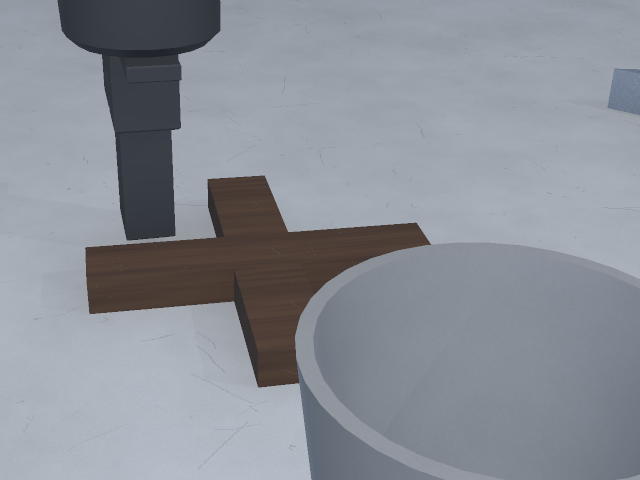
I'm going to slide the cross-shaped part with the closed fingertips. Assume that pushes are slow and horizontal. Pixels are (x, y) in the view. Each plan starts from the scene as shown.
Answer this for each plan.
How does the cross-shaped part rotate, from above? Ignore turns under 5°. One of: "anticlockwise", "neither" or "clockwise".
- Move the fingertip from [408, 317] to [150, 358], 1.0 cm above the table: clockwise
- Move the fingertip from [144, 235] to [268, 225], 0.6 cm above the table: clockwise
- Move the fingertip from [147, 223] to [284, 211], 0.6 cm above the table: clockwise
